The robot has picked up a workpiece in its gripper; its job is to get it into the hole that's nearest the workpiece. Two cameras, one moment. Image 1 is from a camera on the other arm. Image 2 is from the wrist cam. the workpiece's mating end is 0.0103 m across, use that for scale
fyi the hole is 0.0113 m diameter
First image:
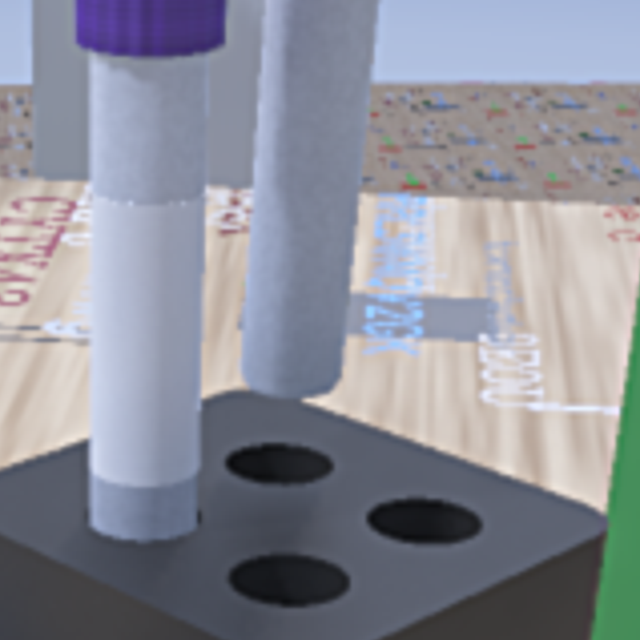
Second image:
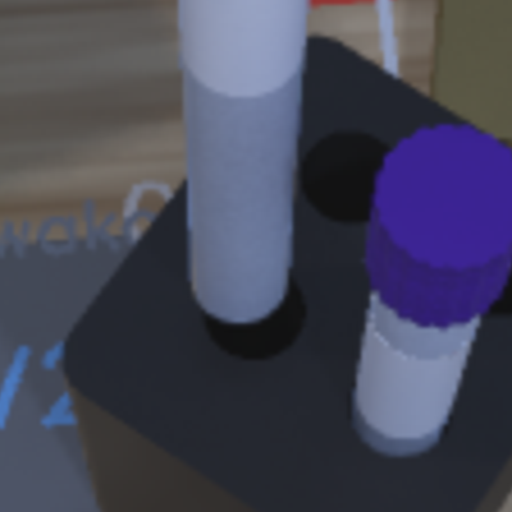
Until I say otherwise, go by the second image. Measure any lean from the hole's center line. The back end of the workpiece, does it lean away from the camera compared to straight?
Yes
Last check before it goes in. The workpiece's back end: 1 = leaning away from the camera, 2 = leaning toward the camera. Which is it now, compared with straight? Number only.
1
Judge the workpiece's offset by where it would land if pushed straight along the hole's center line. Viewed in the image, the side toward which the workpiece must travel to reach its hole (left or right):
Right
